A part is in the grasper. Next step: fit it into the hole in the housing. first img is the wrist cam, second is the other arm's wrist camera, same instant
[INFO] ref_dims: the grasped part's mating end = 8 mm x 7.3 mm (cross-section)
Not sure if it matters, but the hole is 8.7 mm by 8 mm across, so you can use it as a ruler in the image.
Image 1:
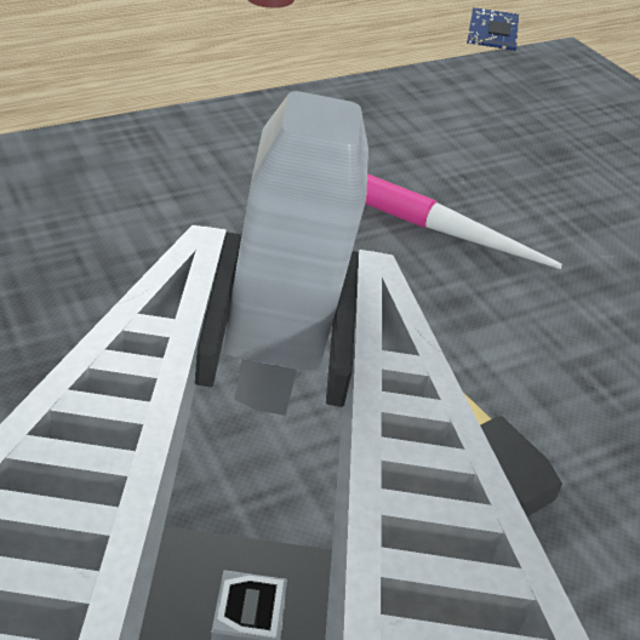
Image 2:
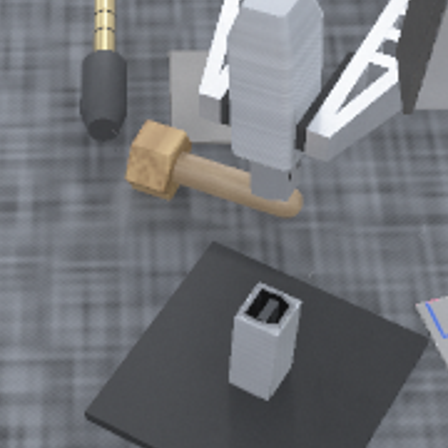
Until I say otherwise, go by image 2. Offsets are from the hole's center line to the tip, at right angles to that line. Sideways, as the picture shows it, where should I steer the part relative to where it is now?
Further right
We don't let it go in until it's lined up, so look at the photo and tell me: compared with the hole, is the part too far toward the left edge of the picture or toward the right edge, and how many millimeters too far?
Toward the left edge, 1 mm
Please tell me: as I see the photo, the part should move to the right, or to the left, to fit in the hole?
To the right
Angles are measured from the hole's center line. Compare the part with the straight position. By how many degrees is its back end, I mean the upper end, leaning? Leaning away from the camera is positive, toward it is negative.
+2°
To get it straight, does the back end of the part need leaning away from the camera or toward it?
Toward the camera
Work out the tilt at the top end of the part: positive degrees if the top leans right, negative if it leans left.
-6°
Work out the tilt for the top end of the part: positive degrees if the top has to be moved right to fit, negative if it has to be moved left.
+6°
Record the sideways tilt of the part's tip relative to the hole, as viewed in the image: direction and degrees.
Right, 6°
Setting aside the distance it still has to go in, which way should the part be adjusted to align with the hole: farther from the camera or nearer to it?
Farther
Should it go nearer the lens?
No
